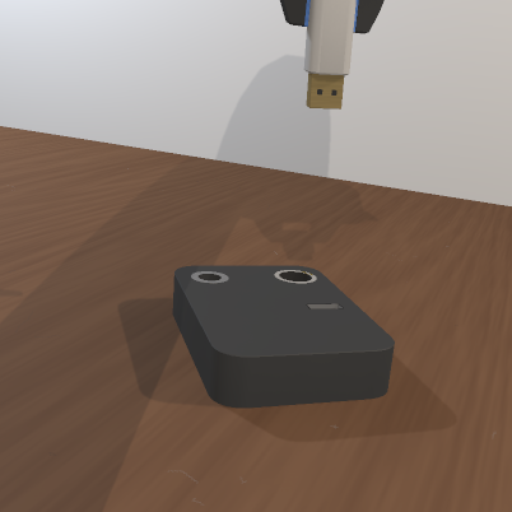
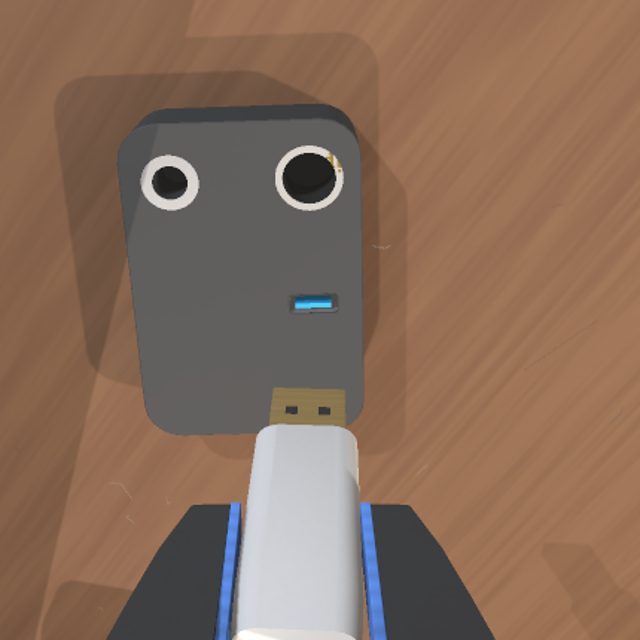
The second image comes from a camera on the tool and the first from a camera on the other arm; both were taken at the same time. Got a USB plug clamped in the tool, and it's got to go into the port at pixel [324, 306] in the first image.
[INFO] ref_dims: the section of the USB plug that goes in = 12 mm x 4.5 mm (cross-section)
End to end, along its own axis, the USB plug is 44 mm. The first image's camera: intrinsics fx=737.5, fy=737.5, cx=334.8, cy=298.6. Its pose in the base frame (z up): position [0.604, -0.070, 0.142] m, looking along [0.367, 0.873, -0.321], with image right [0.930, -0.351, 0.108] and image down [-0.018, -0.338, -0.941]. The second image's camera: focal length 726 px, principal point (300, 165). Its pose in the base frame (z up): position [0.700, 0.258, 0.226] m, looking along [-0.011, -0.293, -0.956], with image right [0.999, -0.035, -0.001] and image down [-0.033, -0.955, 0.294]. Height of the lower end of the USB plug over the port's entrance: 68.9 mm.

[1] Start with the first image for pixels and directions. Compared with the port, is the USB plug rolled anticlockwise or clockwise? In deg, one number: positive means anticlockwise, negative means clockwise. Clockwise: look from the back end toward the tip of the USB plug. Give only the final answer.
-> -2

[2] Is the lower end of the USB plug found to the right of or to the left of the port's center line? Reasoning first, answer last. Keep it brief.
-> Tip at (323, 107), port at (324, 306)
Gap along the axis ≈ 68.9 mm
Pushed straight in, it lands at (305, 289)
Its miss has a component of 21.1 px to the left
Scale that way ≈ 2.65 px/mm
Offset = 21.1 / 2.65 = 8.0 mm
So: Left

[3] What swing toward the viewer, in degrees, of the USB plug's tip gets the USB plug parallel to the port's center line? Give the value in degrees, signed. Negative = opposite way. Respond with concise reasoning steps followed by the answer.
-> If it were straight, the USB plug would be seen about 86° from end-on
It's seen about 81° from end-on
Its back end leans 86 - 81 = 5° toward the viewer, so its tip points away from the viewer
So: 5

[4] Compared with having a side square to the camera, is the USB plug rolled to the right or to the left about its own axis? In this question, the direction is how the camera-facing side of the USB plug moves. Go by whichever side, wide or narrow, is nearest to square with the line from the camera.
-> Right

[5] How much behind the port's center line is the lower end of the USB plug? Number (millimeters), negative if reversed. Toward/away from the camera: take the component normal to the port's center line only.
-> 17.1
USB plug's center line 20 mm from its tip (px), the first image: (328, 49)
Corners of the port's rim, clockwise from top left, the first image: (306, 304), (338, 303), (343, 308), (311, 309)
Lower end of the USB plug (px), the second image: (309, 398)
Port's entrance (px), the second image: (313, 303)
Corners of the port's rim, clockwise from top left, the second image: (289, 296), (336, 294), (336, 311), (290, 312)
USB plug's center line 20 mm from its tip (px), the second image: (304, 490)
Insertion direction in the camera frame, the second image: [0.00, -0.29, 0.96]
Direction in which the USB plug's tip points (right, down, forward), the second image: [0.04, -0.36, 0.93]
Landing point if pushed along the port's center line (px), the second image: (306, 238)
